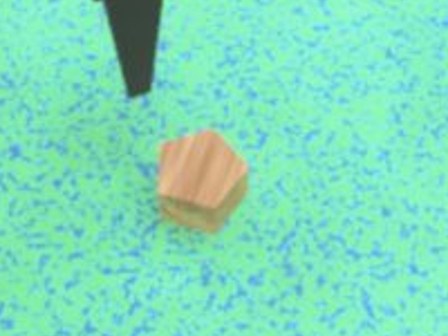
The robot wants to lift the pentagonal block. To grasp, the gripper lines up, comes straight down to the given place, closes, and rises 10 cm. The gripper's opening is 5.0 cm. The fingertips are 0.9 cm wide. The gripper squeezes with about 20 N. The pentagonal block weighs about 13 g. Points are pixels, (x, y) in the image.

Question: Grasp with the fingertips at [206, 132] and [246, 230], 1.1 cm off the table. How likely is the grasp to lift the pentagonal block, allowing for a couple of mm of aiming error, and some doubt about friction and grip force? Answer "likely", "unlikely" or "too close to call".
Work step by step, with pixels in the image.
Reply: Way in: clear.
The fingers overlap it by 1.1 cm from their tips.
Width at the pads: 3.1 cm
Once gripped, the pads press on it about 20° from head-on.
Weight: about 13 g
Center of mass: [199, 181], 1.1 cm horizontally from the middle of where it's gripped
The pads can hold that.
Answer: likely
